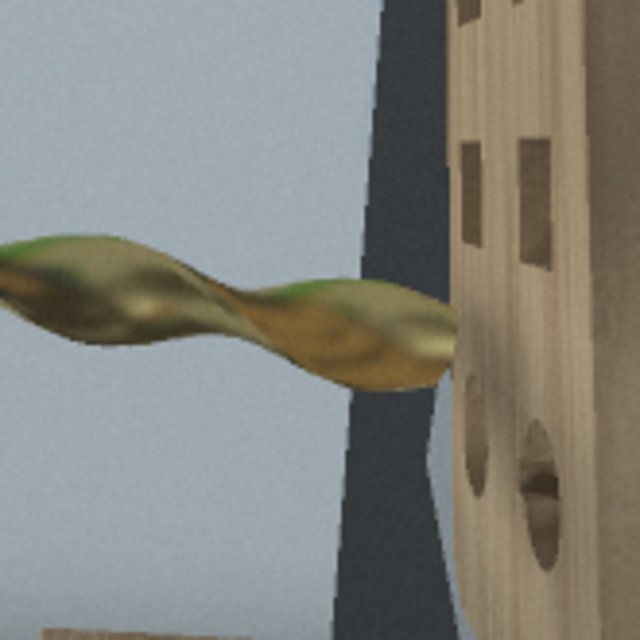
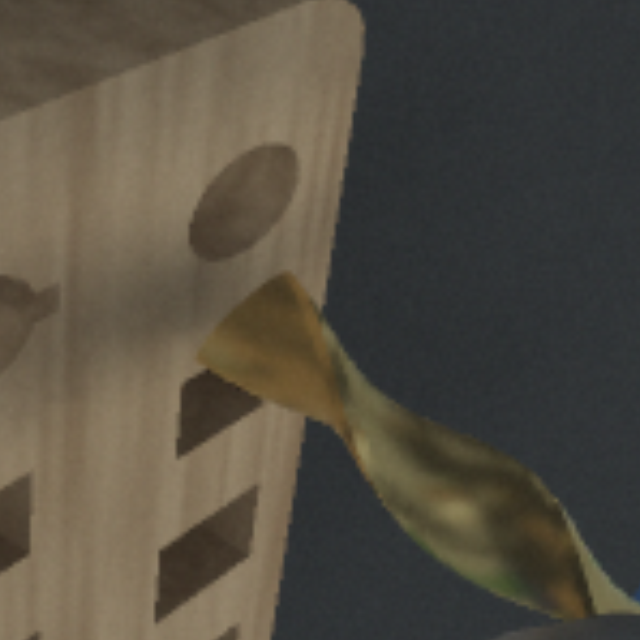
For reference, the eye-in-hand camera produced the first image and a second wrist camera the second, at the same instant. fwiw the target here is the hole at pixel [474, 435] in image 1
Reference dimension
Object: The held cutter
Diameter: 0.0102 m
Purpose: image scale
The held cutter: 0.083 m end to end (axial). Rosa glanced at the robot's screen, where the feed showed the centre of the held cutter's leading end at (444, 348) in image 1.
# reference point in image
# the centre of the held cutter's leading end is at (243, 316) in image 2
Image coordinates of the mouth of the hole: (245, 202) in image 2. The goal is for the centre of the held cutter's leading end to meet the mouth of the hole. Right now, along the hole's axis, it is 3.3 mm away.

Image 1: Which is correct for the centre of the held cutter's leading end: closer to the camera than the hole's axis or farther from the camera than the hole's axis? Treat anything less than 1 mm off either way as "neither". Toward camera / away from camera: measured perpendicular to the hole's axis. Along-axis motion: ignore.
closer
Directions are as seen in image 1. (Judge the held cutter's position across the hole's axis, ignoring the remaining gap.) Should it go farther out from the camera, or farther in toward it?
Farther out from the camera, 4.3 mm.
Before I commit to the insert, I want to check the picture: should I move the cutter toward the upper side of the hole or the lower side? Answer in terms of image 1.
Move it toward the lower side in the picture.
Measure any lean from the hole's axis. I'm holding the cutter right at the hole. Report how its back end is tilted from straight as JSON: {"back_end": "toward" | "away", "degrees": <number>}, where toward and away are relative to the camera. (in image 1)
{"back_end": "toward", "degrees": 5}
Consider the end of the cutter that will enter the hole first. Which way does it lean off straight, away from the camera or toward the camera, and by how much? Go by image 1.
Away from the camera, 5°
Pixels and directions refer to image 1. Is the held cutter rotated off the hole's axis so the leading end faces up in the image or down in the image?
down
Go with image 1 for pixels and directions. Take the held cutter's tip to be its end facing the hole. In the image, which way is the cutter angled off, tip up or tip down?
Tip down
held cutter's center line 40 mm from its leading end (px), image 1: (24, 276)
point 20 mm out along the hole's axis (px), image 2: (465, 339)
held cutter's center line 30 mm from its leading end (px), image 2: (535, 556)
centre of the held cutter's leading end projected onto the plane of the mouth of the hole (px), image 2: (207, 293)
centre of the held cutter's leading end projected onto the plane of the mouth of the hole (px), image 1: (480, 349)
